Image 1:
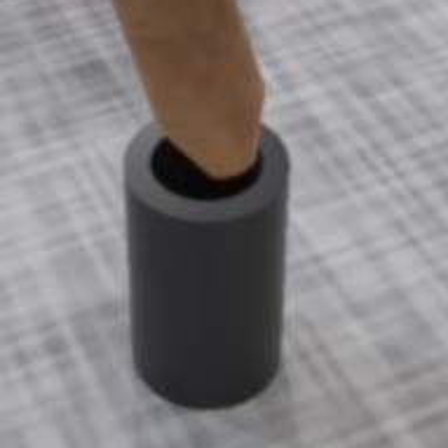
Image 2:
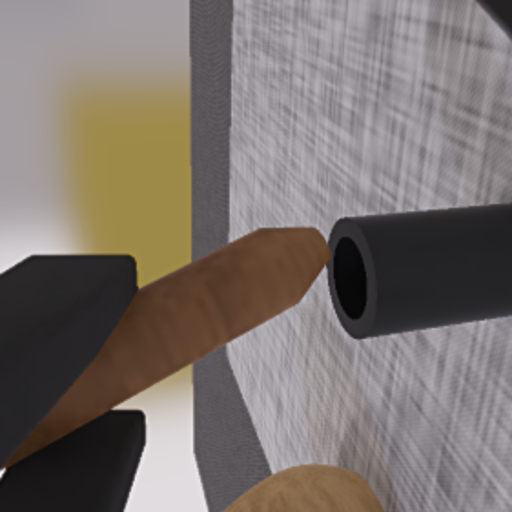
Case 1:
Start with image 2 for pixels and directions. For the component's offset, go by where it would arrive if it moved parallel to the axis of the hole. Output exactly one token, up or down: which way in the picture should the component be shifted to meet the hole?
down
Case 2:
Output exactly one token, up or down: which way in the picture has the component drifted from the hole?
up
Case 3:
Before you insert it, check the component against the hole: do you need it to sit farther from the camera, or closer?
Farther
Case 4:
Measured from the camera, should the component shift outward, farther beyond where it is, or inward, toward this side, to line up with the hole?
Outward
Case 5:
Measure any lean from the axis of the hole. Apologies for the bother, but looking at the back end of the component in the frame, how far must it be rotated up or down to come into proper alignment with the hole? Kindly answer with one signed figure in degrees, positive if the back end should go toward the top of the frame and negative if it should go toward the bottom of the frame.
+21°
